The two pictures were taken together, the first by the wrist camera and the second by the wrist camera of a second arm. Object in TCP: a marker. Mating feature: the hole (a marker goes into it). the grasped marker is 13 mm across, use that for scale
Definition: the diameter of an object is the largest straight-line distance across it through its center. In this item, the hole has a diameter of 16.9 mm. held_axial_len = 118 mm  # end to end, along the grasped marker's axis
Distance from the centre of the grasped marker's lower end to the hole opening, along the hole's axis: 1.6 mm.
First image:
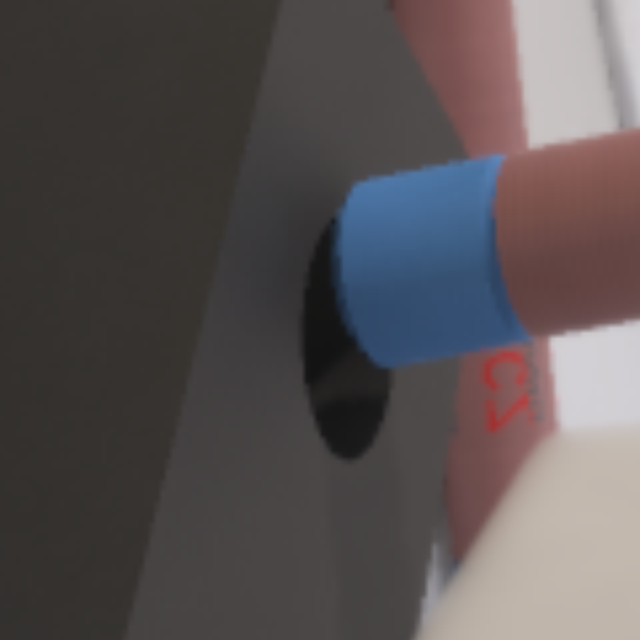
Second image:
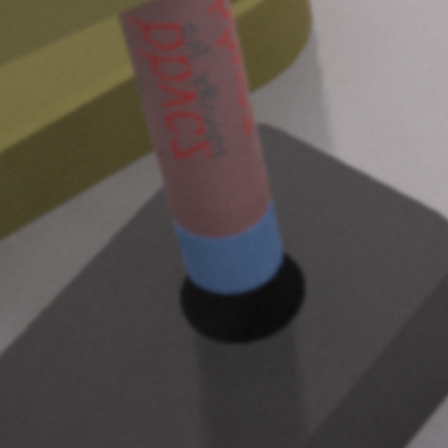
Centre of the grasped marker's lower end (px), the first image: [364, 275]
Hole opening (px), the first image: [350, 335]
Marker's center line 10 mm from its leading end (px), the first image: [502, 249]
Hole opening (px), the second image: [242, 292]
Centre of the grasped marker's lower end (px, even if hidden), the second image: [234, 261]
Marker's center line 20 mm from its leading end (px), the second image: [210, 157]
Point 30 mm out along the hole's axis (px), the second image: [203, 152]
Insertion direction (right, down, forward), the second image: [-0.01, 0.54, 0.84]
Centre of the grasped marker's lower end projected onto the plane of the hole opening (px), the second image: [236, 268]
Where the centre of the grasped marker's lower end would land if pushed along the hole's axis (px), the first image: [341, 277]

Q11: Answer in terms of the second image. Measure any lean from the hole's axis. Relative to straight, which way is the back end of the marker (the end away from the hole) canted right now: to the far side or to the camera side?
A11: Far side

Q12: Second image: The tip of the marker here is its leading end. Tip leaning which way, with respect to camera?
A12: Toward the camera.

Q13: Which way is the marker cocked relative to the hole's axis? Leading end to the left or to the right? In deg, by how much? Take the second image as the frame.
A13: Left, 1 deg

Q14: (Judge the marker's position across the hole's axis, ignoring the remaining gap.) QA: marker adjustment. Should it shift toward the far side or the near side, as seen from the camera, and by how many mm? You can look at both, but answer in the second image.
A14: Near side, 4.2 mm

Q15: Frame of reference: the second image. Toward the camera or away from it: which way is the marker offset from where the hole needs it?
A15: Away
